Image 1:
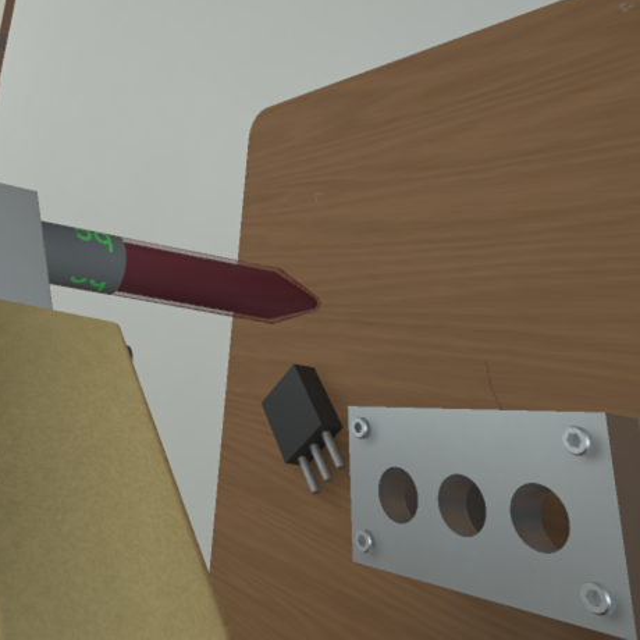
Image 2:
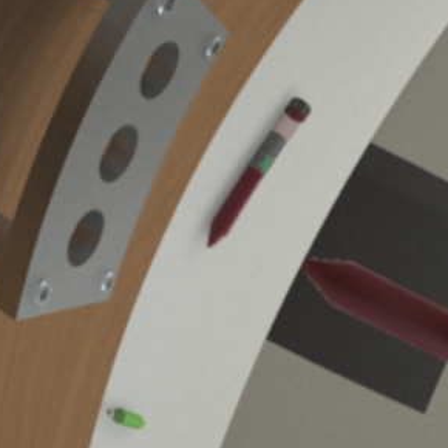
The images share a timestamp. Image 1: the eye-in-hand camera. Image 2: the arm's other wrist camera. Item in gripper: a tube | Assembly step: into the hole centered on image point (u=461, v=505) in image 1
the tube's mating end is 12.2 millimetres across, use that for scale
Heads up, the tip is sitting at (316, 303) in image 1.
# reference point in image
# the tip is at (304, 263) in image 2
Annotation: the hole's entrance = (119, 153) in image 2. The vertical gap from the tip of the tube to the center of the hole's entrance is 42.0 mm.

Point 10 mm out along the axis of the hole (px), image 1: (423, 499)
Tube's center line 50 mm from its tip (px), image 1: (109, 264)
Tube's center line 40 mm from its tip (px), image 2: (440, 332)
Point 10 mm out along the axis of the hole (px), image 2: (153, 172)
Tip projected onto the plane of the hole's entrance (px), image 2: (175, 197)
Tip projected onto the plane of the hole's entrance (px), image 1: (473, 334)
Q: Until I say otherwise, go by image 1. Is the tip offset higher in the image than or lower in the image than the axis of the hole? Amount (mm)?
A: Higher, 37.7 mm
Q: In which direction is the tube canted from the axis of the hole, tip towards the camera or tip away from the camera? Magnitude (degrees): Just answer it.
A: Away, 0.9 deg
